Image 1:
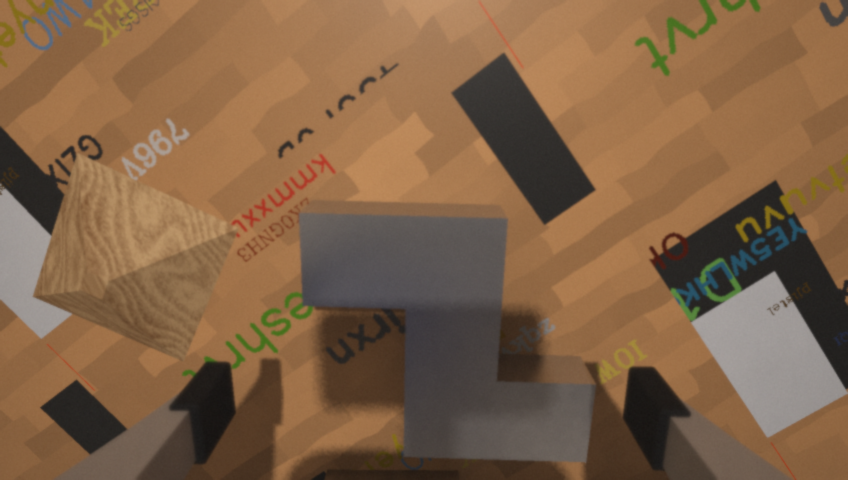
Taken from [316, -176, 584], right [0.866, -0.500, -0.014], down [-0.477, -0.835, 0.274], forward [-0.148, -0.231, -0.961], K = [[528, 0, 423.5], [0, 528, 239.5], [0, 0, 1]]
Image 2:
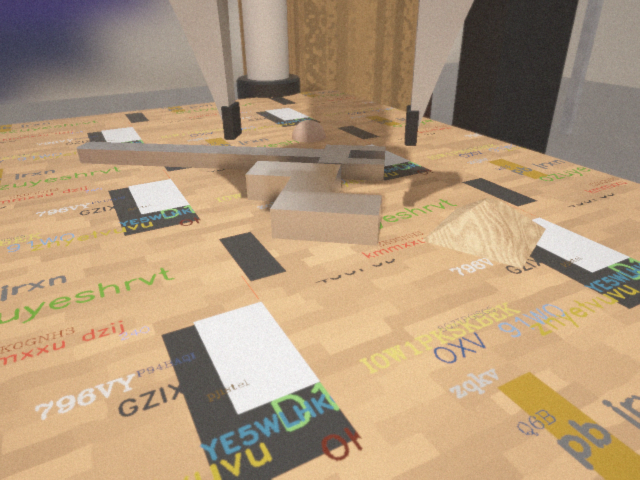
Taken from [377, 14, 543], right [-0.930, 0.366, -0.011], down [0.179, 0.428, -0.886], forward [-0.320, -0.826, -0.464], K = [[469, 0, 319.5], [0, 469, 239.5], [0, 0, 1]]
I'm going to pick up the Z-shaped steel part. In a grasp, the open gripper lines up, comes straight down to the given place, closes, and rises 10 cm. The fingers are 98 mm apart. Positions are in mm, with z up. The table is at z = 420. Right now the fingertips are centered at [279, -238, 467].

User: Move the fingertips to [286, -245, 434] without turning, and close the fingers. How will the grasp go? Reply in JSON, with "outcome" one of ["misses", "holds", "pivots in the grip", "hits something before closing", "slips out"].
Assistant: {"outcome": "holds"}

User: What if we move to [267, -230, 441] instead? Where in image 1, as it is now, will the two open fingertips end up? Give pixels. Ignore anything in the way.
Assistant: [217, 335] and [544, 338]

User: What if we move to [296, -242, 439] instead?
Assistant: [321, 322] and [648, 326]

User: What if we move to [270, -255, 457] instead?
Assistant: [253, 428] and [605, 433]

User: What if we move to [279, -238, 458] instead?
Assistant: [246, 368] and [612, 373]
